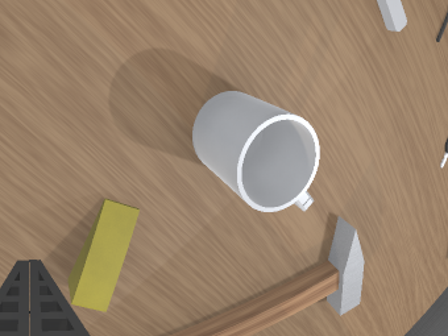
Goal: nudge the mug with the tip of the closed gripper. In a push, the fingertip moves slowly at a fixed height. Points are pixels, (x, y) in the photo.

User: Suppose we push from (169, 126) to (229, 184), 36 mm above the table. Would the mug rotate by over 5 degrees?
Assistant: Yes.
